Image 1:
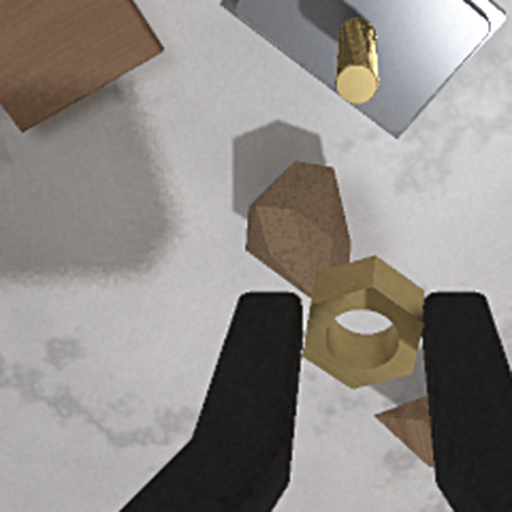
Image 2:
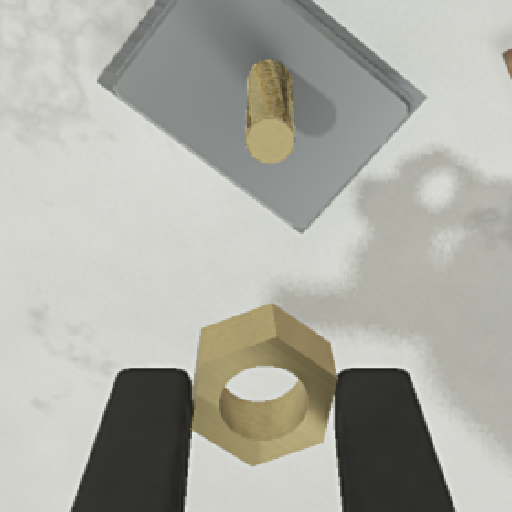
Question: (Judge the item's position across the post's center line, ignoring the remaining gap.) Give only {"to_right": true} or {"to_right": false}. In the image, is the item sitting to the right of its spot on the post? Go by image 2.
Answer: {"to_right": false}
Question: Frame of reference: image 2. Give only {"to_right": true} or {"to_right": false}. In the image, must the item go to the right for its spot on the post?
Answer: {"to_right": true}
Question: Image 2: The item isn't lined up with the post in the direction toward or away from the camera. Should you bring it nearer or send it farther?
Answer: Farther
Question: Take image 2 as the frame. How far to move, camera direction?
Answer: 3 mm away from the camera.
